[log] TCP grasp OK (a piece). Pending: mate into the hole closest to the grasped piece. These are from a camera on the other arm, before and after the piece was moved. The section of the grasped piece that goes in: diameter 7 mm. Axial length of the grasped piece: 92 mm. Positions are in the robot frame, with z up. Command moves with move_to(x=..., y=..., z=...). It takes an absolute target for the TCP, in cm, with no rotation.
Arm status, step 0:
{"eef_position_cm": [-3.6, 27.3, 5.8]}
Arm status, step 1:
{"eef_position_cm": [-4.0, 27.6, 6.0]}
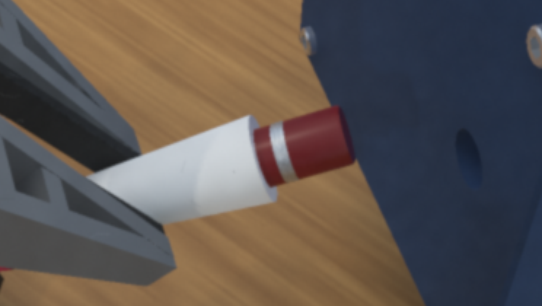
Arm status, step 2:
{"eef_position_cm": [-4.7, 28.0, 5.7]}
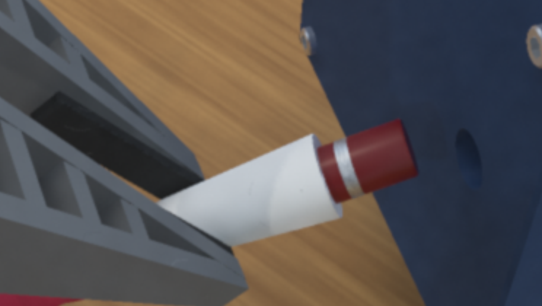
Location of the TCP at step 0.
[-3.6, 27.3, 5.8]
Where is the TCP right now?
[-4.7, 28.0, 5.7]
